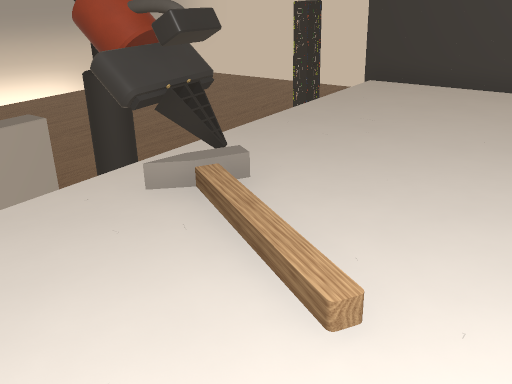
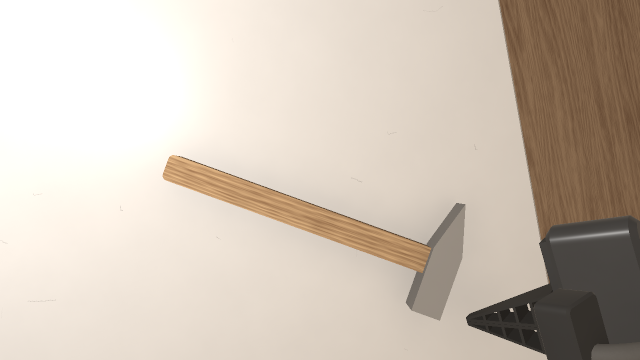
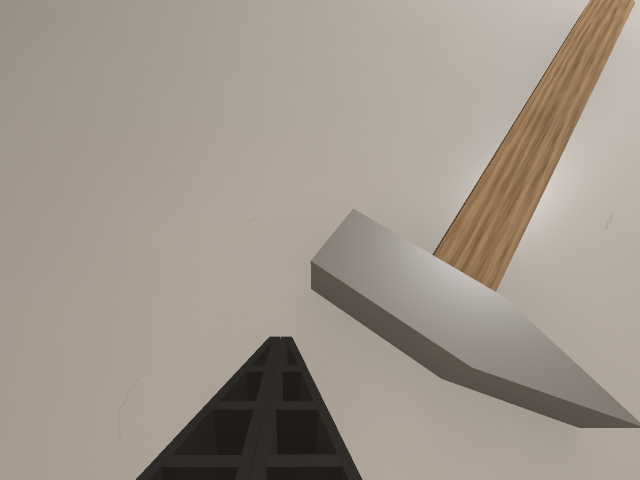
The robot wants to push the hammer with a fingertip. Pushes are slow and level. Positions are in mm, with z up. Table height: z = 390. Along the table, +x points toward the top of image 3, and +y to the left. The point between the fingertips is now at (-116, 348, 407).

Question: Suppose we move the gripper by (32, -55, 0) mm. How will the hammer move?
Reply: It slides, and turns clockwise by about 10° (seen from above).
